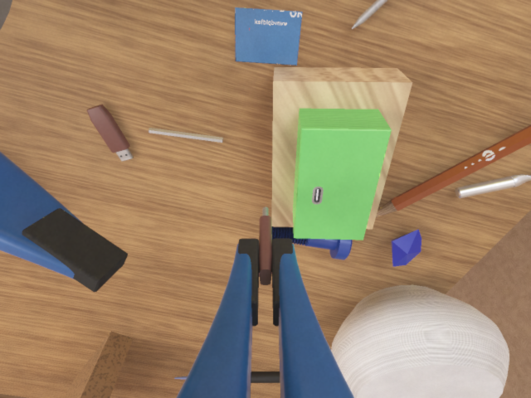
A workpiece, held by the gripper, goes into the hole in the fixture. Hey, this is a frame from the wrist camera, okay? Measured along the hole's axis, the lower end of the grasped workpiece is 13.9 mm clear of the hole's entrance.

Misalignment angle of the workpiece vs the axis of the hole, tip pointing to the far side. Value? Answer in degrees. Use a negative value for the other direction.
-3
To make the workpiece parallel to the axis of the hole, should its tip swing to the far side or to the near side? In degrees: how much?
Far side, 3 degrees
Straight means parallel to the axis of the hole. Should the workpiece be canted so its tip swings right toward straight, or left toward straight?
Right
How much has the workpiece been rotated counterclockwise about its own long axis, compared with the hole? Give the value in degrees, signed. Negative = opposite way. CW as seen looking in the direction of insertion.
0
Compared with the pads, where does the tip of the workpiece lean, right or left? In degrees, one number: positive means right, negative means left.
0
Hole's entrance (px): [317, 195]
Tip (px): [265, 213]
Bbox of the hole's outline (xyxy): [314, 188, 321, 202]
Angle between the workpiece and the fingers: 2 degrees
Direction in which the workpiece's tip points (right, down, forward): [0.00, -0.64, 0.77]
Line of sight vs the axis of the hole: 37 degrees
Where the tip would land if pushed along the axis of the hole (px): [266, 194]
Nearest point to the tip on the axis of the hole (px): [320, 214]
